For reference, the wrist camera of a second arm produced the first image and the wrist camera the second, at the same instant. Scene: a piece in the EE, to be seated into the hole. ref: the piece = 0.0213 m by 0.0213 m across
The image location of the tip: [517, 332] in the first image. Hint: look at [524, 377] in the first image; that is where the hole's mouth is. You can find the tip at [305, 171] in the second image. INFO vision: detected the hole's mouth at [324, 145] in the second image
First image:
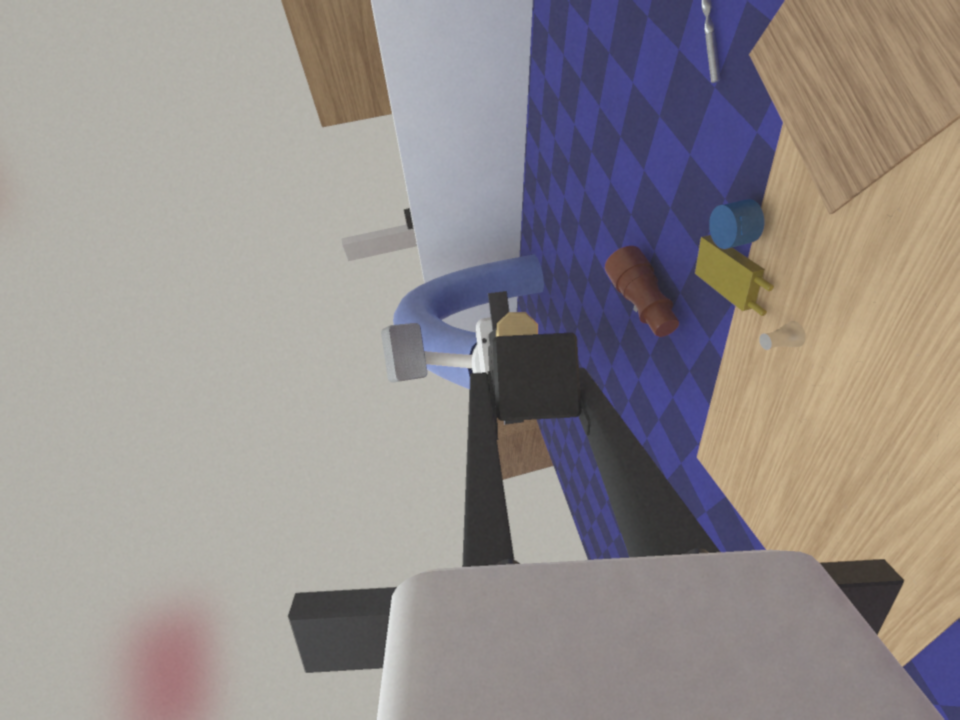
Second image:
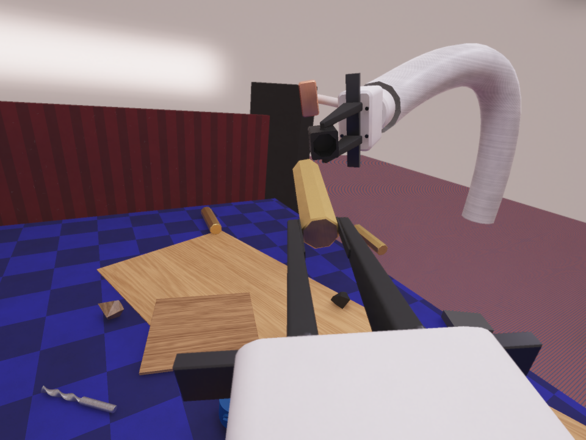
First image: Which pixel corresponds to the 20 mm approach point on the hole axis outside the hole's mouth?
[519, 377]

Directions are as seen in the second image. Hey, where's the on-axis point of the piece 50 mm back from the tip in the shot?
[312, 198]

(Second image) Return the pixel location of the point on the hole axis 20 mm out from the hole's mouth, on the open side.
[327, 150]

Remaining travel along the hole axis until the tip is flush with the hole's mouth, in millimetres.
Hard to tell from this far: about 55 to 76 mm. A closer look would settle it.

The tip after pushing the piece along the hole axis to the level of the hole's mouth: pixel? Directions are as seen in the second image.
[302, 152]

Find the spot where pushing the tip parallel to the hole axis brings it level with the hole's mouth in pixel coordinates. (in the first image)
[532, 318]

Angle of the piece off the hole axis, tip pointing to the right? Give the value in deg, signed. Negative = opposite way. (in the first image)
-4.5

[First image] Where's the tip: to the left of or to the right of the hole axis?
right

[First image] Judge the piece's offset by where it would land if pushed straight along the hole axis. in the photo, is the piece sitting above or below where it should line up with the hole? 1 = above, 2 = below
1

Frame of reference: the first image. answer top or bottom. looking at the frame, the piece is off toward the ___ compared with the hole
top

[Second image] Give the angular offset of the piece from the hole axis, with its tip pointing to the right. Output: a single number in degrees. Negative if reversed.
-0.3

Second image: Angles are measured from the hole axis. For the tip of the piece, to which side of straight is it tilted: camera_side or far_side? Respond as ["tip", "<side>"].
["tip", "camera_side"]
